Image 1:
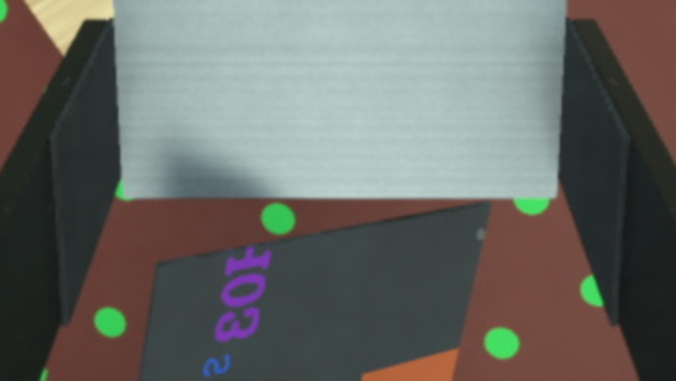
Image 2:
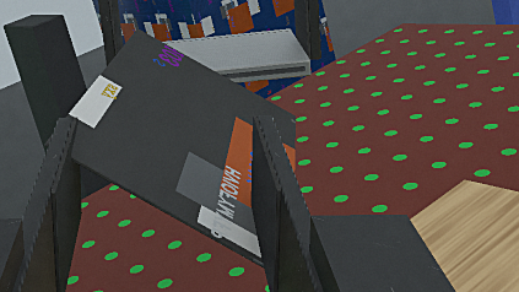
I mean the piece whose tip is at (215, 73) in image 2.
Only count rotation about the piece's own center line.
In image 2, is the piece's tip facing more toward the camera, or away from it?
away
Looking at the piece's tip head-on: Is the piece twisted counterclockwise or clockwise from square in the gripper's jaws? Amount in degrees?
28.0° counterclockwise
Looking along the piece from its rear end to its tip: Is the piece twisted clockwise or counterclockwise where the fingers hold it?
clockwise
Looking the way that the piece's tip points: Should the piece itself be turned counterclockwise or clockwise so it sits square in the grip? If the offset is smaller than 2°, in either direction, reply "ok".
counterclockwise
